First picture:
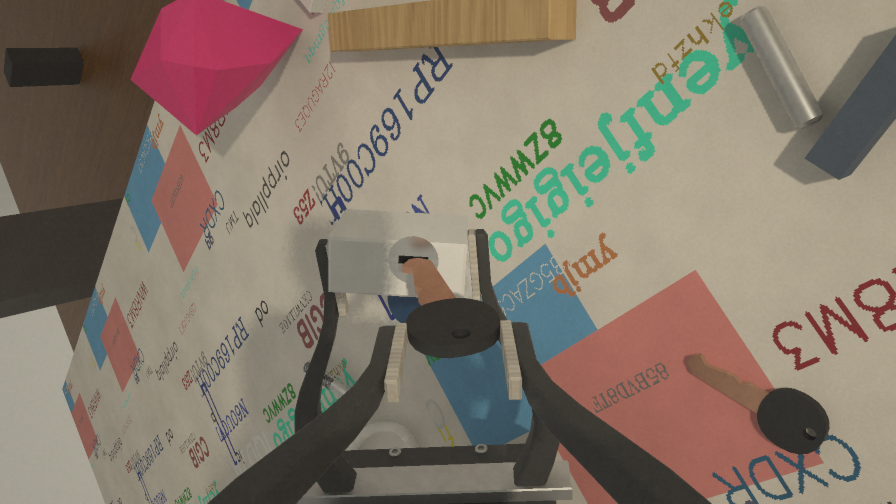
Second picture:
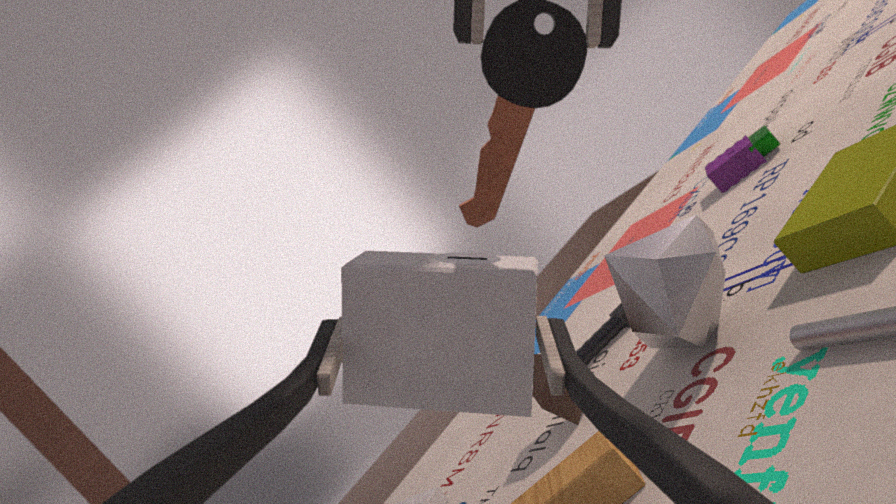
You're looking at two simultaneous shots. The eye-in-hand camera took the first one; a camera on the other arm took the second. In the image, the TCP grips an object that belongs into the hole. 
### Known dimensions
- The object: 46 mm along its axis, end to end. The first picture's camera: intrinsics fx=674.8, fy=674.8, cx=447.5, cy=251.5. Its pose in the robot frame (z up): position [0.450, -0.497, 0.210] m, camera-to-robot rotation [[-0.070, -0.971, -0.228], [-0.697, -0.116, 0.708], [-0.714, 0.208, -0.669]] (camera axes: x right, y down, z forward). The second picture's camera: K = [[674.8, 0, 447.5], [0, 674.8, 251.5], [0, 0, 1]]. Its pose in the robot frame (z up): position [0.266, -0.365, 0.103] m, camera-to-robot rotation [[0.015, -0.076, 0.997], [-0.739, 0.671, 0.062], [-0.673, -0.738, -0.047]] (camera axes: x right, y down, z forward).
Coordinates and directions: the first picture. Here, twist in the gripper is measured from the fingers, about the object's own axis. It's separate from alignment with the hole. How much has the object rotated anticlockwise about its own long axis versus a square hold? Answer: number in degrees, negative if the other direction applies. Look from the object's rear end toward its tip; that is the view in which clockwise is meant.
2

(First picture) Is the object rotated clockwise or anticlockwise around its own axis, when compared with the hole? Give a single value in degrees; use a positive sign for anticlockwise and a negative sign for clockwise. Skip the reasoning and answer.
7

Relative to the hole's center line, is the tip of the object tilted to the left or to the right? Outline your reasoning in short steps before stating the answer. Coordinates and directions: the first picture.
Tip at (413, 261)
30 mm back along its center line: (445, 313)
If it were straight, that would be at (402, 307)
The difference has a component of 42.8 px to the right
At about 4.44 px/mm, that's 42.8 / 4.44 = 9.6 mm
Its rear end leans asin(9.6 / 30) = 19° that way, so its tip points to the left
=> left

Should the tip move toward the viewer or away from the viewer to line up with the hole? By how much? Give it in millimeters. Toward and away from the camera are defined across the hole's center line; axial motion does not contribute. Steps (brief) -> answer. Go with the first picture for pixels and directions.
The first picture: tip at (413, 261), hole at (413, 260)
The second picture: tip at (472, 224), hole at (467, 258)
Let g be the gap along the axis, d the offset away from the first picture's camera, and s the offset to the right in the first picture
s ≈ 0.2 mm
In the first picture it looks 0.4 mm out along the axis: 0.35 g + 0.94 d = 0.4
In the second picture it looks 7.0 mm out along the axis: 0.98 g - 0.18 d - 0.05 s = 7.0
Solving: g = 6.8 mm, d = -2.1 mm
=> 2.1 mm away
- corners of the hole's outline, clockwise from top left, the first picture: (398, 255), (428, 257), (428, 265), (398, 263)
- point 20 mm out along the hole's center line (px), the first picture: (406, 287)
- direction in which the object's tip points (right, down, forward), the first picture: [-0.28, -0.37, 0.88]
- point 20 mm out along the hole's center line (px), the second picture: (469, 161)
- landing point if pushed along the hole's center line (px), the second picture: (471, 256)
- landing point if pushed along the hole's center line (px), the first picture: (415, 253)
